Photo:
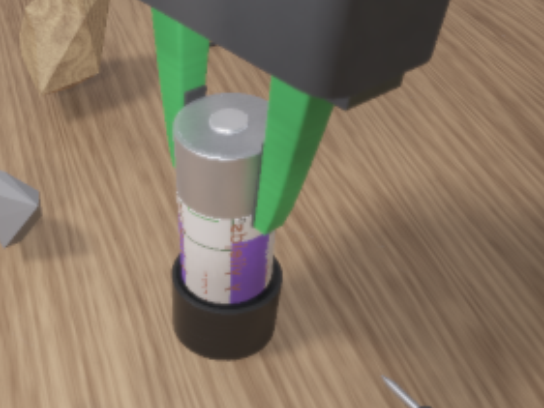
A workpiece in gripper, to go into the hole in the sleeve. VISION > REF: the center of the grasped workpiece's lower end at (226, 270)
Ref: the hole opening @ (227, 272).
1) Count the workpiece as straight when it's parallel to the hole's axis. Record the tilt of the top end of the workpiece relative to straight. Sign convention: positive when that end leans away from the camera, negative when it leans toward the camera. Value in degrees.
-2°

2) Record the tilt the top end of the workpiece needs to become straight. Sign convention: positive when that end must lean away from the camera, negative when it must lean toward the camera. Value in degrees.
2°

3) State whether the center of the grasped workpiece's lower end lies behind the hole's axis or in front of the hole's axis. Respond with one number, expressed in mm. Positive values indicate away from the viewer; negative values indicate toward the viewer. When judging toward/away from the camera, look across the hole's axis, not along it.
-0.1

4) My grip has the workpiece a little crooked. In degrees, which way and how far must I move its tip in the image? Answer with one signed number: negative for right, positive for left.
2°

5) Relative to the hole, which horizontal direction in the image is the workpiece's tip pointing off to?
Right

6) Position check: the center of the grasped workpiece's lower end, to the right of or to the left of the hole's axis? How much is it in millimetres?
left, 0.2 mm
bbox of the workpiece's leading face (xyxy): [182, 239, 271, 303]
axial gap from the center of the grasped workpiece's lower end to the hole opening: 0.9 mm
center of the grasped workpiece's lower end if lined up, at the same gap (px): (227, 270)
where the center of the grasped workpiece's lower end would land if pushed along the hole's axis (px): (226, 272)
